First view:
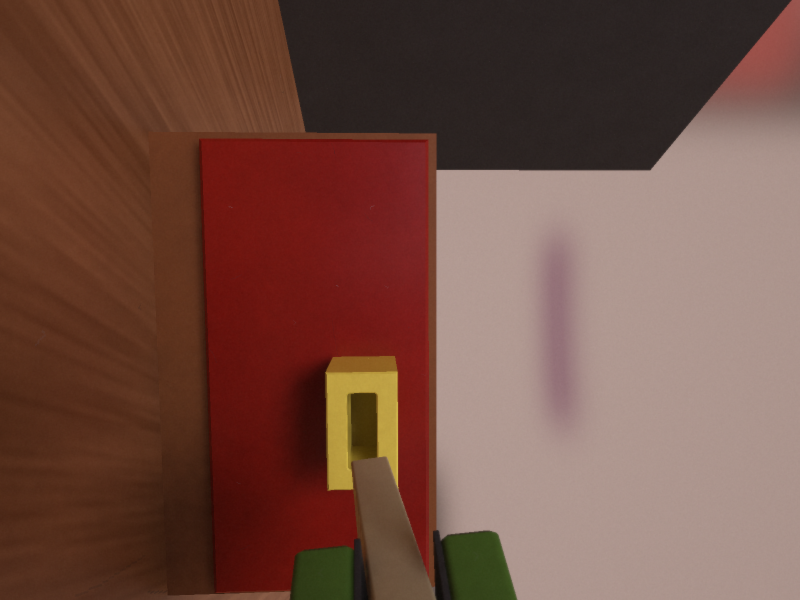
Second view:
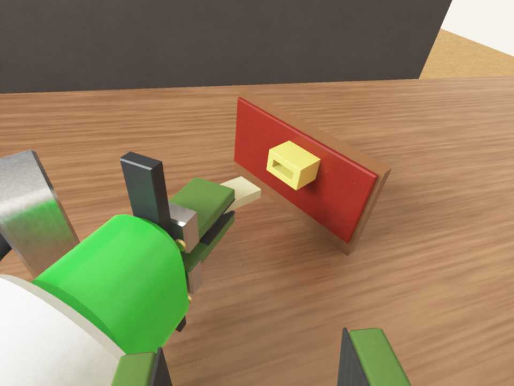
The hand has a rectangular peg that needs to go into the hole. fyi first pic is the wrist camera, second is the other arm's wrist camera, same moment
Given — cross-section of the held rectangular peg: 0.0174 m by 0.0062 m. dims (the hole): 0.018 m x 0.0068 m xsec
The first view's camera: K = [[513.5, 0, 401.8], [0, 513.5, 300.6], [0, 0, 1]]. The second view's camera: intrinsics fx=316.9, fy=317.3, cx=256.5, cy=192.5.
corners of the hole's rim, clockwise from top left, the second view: (273, 159), (293, 172), (291, 181), (272, 167)
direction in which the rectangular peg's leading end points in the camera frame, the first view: [-0.16, -0.07, 0.98]
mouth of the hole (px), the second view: (282, 170)
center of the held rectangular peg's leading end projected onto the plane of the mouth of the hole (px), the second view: (286, 168)
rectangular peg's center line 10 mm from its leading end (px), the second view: (237, 192)
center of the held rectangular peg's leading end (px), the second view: (250, 187)
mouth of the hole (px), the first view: (362, 431)
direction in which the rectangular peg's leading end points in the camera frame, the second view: [0.71, -0.30, 0.63]
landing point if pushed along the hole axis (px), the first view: (375, 443)
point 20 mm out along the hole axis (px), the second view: (260, 181)
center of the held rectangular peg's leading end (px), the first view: (373, 508)
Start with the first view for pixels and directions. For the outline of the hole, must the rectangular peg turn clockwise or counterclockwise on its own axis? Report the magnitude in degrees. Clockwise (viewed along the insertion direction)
clockwise, 4 degrees
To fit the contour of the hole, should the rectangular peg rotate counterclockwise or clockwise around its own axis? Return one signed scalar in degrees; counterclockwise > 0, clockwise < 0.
-4
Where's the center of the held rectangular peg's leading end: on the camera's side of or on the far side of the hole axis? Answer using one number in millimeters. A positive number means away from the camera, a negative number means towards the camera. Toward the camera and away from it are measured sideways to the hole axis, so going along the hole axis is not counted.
2.6
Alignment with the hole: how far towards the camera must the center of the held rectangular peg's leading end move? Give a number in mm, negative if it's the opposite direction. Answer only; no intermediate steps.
2.6
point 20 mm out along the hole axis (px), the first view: (358, 466)
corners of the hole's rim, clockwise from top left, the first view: (346, 393), (376, 393), (377, 469), (347, 470)
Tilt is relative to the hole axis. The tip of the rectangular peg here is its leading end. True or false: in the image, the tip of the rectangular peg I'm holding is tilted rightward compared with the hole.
False
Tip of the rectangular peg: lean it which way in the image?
Right
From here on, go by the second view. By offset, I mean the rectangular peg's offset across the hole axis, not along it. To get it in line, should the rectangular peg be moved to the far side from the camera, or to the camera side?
To the far side from the camera, 4.0 mm.
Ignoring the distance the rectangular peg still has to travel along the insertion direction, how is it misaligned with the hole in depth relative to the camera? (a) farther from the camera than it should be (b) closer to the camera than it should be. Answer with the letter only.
b
